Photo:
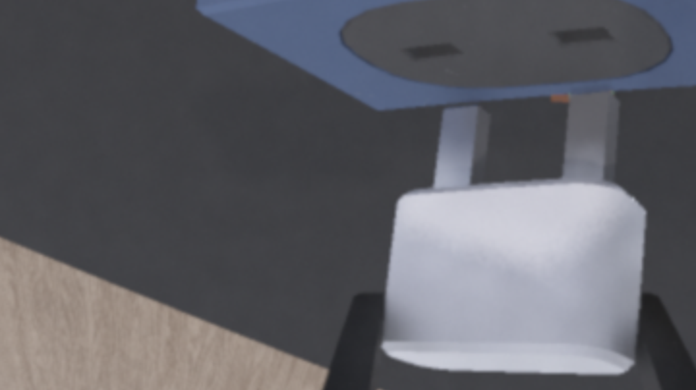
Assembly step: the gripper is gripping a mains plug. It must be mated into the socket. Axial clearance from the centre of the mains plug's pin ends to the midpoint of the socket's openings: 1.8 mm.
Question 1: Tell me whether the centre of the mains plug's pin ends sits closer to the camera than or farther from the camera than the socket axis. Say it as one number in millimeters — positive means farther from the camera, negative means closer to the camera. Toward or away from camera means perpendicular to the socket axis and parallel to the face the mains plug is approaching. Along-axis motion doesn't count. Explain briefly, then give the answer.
Leading end at (529, 102), socket at (505, 44)
Gap along the axis ≈ 1.8 mm
Pushed straight in, it lands at (529, 91)
Its miss has a component of 44.9 px farther from the camera
Scale that way ≈ 2.25 px/mm
Offset = 44.9 / 2.25 = 20.0 mm
So: 20.0
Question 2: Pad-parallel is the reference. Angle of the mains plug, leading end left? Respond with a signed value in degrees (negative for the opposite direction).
-6
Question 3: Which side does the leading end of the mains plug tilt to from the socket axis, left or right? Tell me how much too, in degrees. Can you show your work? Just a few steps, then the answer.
Leading end at (529, 102)
30 mm back along its center line: (510, 293)
If it were straight, that would be at (520, 296)
The difference has a component of 10.5 px left
At about 6.81 px/mm, that's 10.5 / 6.81 = 1.5 mm
Its back end leans asin(1.5 / 30) = 3° that way, so its leading end points right
So: Right, 3 degrees
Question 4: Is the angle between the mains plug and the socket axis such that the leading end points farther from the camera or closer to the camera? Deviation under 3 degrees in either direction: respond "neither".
Farther
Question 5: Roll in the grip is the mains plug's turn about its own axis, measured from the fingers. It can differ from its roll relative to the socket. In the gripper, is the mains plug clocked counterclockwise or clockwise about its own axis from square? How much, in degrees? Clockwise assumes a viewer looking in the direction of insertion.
Counterclockwise, 31 degrees
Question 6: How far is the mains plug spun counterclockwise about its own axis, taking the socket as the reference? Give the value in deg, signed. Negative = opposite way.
6
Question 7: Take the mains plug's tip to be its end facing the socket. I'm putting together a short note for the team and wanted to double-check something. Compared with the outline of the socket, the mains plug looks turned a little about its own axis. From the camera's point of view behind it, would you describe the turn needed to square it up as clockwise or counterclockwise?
Clockwise
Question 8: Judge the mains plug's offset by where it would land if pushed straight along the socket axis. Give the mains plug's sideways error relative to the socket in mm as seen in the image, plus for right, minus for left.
+3.7 mm
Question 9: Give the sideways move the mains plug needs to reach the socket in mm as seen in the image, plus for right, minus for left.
-3.7 mm
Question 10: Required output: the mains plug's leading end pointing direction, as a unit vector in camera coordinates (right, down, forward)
[0.11, -0.98, 0.19]
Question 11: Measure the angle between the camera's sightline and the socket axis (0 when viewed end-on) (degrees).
70 degrees
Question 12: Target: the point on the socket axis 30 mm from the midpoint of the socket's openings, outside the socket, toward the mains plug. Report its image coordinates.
(495, 263)
